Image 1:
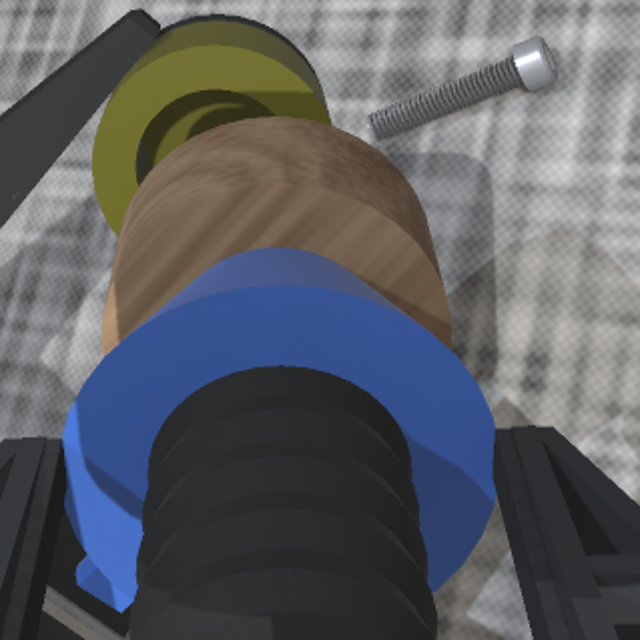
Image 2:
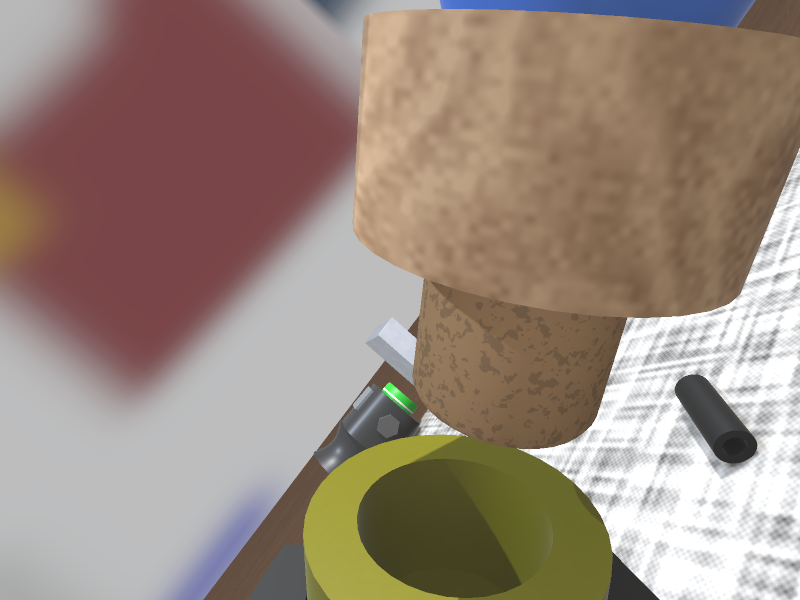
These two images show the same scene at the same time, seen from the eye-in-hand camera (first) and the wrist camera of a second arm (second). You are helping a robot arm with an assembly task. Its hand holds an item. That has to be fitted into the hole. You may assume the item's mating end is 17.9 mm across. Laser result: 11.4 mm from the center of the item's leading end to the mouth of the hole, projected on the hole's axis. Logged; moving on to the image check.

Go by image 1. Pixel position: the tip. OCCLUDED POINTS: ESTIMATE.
(273, 194)
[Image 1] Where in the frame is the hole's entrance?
(215, 168)
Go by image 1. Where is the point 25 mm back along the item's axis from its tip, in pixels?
(276, 309)
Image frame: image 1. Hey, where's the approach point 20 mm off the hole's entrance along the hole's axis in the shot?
(213, 219)
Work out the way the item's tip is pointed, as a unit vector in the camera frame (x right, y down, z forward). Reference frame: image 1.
[-0.01, -0.45, 0.89]
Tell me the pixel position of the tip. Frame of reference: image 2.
(501, 390)
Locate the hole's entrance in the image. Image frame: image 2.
(453, 515)
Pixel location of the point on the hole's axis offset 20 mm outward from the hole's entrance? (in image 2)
(461, 323)
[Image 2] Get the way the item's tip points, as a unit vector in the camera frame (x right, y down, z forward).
[-0.09, 0.90, 0.42]
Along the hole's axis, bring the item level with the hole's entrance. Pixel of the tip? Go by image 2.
(494, 487)
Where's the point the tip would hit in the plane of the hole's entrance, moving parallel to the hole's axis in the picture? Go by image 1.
(270, 167)
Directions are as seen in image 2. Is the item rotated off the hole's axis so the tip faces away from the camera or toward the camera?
Away
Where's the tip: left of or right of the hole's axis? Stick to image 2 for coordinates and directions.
Right
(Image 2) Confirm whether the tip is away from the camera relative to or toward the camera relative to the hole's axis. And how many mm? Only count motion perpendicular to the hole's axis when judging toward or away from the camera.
Away, 5 mm
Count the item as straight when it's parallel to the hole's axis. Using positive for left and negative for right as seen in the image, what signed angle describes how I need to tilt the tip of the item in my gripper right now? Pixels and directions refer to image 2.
-6°
